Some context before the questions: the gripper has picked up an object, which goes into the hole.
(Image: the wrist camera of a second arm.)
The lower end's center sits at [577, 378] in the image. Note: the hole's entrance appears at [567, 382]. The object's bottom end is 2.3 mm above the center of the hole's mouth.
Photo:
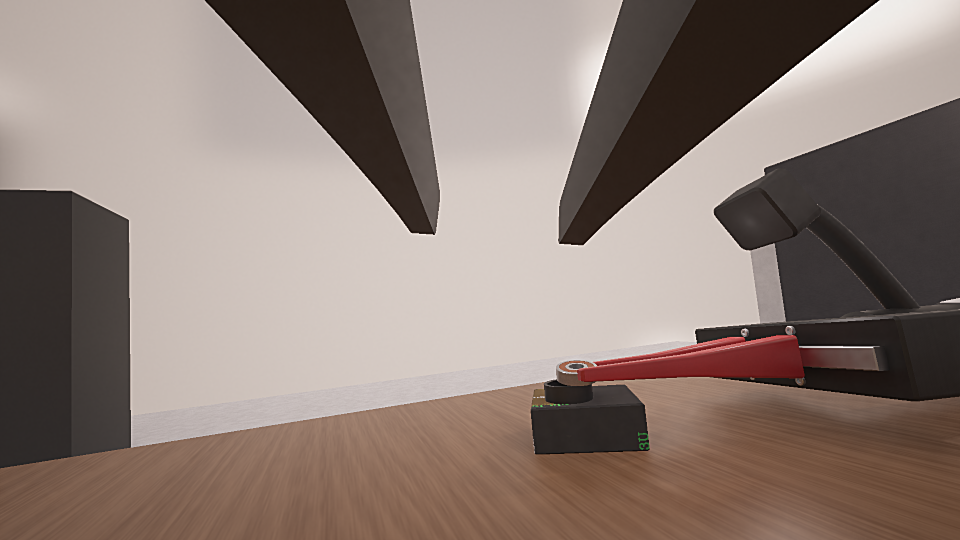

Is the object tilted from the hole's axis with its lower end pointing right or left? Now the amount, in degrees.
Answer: Left, 2.0°
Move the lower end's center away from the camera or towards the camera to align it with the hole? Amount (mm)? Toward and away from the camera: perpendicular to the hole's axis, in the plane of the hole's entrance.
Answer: Can't tell exactly from this view: somewhere between 8 mm towards and 5 mm away. A closer look or another angle would help.
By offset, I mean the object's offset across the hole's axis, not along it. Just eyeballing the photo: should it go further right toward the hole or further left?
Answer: It should go further left.
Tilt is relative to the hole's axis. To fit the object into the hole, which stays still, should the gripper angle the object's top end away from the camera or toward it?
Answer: Angle the top end 11.0 degrees away from the camera.
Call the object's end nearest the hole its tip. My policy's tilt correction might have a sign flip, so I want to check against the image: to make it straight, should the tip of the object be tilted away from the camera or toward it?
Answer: The tip should be tilted toward the camera.
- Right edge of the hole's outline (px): [588, 381]
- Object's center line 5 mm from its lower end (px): [576, 369]
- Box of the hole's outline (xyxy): [547, 378, 588, 386]
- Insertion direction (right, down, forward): [0.08, 0.99, -0.09]
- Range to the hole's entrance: 23.7 cm
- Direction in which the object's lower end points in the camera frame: [0.08, 0.99, 0.11]
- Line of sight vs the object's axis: 69.0°
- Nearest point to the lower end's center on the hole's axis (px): [567, 378]
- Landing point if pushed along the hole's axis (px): [577, 382]
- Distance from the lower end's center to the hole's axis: 6 mm
